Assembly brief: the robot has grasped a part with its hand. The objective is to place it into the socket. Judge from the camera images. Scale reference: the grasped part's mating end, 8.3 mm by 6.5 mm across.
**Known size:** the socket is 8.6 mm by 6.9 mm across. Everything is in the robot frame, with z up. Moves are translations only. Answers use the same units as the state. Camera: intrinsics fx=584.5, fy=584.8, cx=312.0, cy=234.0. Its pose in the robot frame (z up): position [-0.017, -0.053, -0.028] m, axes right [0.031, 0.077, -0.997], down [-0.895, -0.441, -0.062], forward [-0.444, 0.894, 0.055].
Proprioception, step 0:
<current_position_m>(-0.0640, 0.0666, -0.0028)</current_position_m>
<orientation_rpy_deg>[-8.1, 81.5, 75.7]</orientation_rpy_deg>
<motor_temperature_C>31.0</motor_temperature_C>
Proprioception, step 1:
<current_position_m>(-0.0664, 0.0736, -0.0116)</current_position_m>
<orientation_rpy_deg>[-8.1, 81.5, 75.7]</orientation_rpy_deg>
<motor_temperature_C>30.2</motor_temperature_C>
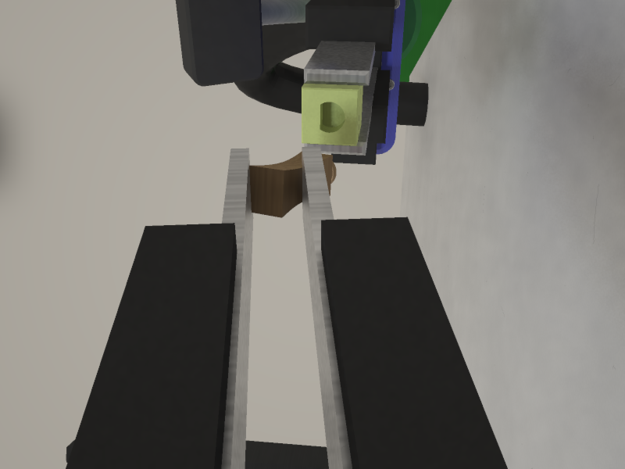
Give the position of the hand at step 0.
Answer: (-0.0640, 0.0666, -0.0028)
